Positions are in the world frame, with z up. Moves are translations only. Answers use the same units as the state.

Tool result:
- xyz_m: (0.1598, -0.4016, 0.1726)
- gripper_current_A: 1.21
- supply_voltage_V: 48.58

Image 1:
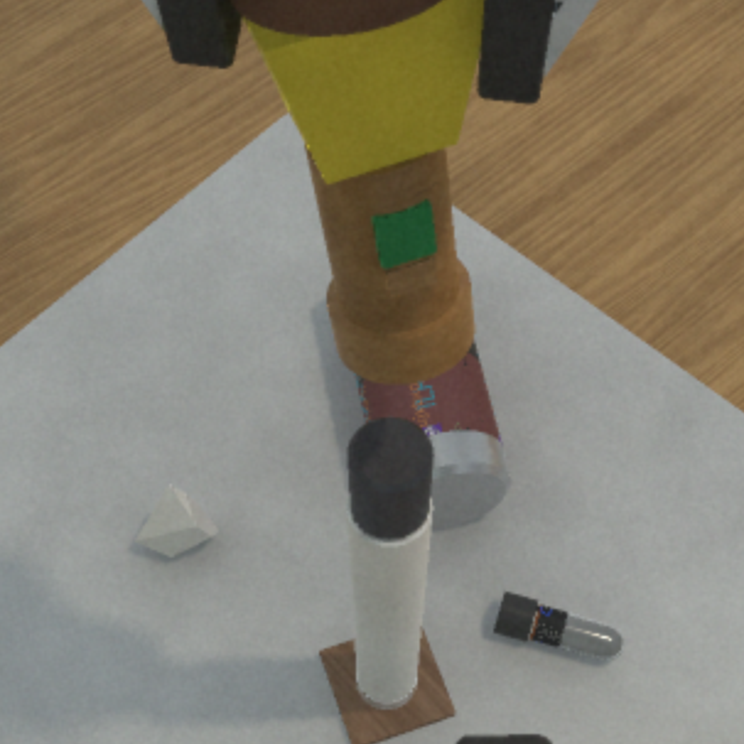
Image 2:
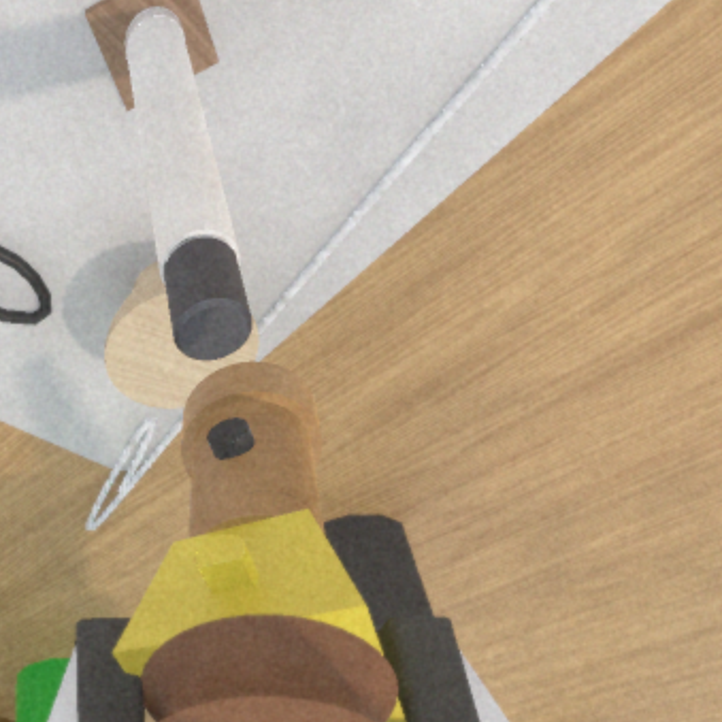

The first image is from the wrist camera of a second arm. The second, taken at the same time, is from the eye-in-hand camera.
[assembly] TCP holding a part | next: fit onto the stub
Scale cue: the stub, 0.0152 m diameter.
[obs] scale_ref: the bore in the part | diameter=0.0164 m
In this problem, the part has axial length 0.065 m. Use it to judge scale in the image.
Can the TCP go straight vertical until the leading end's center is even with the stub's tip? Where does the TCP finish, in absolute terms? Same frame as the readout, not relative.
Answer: (0.1598, -0.4016, 0.1455)
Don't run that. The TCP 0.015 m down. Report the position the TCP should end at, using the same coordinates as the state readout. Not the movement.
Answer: (0.1598, -0.4016, 0.1576)
